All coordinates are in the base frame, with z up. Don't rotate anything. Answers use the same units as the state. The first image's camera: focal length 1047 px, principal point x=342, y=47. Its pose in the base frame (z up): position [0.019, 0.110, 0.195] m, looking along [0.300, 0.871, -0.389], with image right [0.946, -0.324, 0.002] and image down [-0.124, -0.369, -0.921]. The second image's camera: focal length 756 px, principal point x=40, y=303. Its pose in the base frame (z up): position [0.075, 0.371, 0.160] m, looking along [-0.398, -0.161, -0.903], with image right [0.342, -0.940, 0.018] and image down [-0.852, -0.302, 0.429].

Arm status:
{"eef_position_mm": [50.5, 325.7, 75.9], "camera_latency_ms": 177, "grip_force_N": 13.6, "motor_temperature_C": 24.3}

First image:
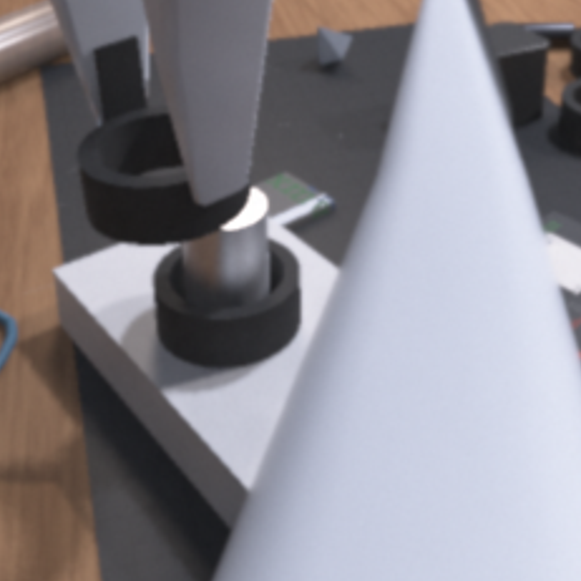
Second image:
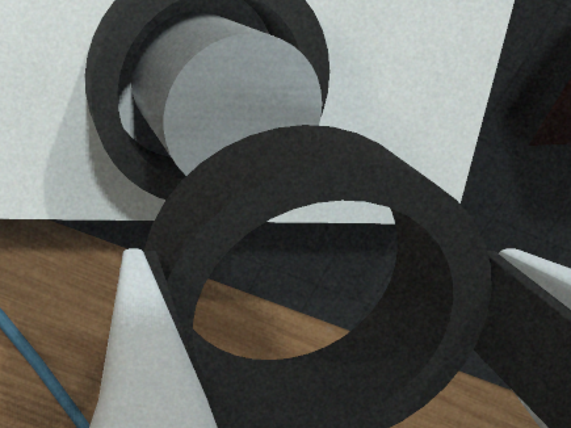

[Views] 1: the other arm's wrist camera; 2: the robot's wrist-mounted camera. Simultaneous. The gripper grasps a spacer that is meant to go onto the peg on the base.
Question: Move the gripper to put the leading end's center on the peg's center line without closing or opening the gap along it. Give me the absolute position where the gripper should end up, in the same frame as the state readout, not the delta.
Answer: [65.6, 336.4, 75.9]
